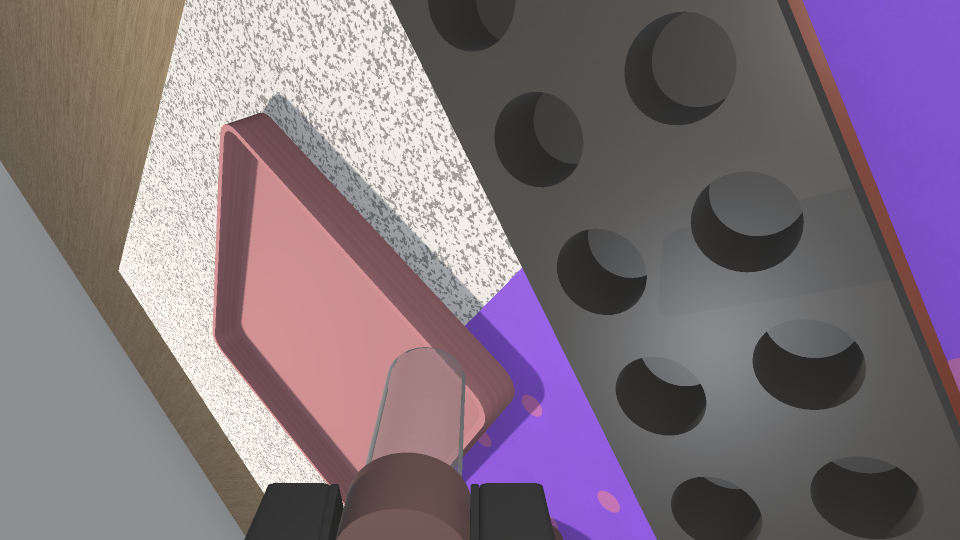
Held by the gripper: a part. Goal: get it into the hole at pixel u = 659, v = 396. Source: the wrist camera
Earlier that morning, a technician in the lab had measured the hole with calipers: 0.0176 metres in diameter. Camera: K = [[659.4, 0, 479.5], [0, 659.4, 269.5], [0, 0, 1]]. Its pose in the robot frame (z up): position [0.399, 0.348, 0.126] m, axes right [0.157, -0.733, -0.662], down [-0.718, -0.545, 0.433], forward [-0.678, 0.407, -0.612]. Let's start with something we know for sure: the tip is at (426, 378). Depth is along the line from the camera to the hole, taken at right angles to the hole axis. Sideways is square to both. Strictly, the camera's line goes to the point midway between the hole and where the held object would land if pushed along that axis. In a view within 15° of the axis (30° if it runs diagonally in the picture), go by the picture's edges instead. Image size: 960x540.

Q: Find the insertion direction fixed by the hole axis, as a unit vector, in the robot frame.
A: [-0.23, 0.20, -0.95]
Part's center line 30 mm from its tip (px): (411, 486)
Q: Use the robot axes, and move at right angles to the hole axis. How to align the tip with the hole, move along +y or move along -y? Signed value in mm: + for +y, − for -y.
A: -38.6
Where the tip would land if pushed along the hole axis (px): (475, 331)
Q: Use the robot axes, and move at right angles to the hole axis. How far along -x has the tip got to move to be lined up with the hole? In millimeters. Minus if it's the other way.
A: -7.5
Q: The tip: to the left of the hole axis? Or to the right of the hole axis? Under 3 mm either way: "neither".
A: Left
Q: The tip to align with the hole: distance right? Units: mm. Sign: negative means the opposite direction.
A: 37.9
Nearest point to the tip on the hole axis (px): (632, 459)
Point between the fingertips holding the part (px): (408, 512)
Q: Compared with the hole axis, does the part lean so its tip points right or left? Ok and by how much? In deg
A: Left, 23°
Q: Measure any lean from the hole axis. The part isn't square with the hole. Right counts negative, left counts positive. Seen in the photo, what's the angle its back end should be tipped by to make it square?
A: 23°
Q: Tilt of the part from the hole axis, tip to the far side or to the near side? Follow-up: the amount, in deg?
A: Far side, 14°
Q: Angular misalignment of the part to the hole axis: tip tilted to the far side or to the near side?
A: Far side
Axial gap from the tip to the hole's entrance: 20.8 mm
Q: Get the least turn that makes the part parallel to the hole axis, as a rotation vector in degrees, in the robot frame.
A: [-24, -10, 4]
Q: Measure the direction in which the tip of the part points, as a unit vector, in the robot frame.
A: [-0.35, 0.59, -0.73]
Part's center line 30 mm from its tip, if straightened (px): (327, 474)
